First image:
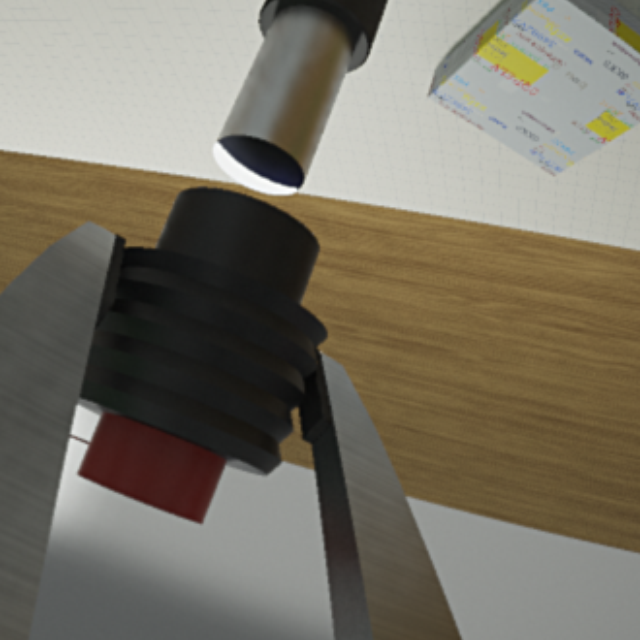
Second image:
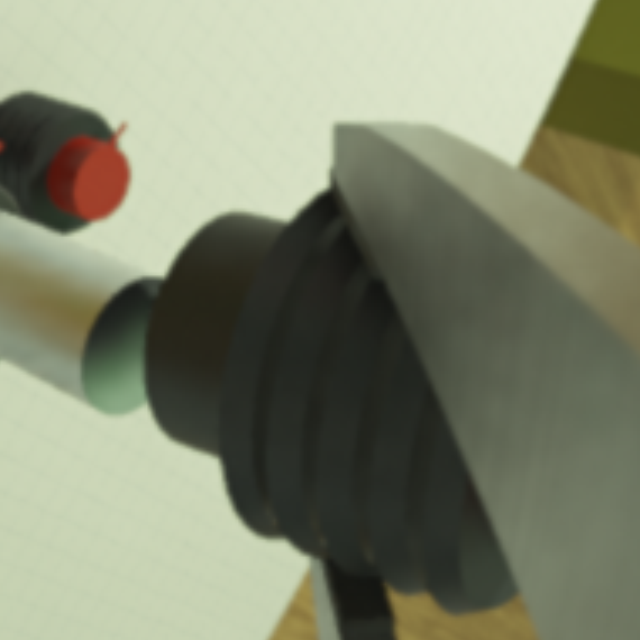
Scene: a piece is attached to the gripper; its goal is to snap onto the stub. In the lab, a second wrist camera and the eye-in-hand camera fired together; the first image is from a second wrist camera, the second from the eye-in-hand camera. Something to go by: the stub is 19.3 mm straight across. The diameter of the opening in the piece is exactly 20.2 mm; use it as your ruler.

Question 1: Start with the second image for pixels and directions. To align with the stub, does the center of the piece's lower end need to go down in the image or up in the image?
Down
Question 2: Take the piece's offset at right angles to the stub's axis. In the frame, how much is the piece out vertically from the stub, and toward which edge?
6 mm, toward the top edge
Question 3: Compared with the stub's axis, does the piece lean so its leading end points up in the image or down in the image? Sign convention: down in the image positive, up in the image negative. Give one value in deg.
6
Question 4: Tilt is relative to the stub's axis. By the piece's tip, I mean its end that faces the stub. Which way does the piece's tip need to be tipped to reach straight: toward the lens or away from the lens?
Away from the lens, by 2°.
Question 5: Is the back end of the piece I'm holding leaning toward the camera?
No.
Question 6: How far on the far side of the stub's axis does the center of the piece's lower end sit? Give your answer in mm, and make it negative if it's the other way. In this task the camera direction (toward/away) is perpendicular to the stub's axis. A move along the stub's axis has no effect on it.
1
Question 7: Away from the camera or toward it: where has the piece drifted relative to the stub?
Away from it
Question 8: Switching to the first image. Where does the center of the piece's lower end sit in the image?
[247, 224]
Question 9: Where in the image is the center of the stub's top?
[258, 165]
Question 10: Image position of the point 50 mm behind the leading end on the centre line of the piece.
[153, 463]
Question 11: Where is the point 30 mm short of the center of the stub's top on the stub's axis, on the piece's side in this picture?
[202, 297]
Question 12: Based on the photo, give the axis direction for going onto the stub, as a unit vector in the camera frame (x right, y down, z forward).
[0.38, -0.84, 0.39]
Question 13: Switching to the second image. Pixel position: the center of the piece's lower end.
[218, 329]
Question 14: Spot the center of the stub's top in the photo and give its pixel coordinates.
[135, 346]
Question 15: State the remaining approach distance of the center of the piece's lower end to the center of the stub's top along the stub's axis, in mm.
10 mm
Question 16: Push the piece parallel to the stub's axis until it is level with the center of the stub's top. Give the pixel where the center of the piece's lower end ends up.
[161, 304]
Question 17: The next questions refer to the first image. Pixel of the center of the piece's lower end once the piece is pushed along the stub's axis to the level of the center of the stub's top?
[264, 184]
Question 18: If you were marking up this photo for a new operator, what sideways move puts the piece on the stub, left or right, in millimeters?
Left, 3 mm
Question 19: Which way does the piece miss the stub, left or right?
right
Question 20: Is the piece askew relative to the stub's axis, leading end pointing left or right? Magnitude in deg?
Left, 2°
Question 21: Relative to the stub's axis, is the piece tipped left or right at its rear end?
Right
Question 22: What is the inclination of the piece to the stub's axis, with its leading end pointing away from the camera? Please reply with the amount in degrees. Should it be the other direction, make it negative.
-6
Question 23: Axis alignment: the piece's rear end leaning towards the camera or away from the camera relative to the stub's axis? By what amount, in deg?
Away, 6°
